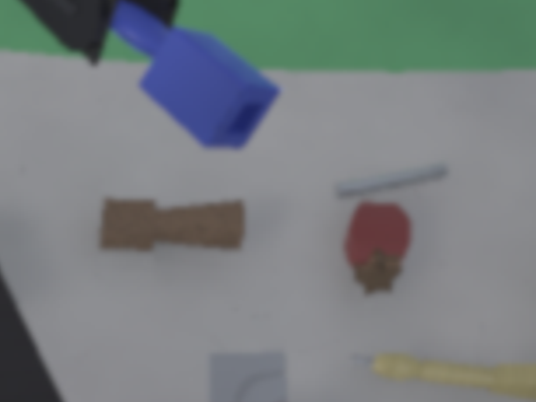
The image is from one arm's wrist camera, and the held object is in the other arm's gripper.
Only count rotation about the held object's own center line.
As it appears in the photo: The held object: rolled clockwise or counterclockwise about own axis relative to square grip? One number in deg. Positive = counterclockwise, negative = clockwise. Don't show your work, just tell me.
-19

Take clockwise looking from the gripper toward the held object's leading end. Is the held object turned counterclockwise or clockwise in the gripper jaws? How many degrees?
19° counterclockwise

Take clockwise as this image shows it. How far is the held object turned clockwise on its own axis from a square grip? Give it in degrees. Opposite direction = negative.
19
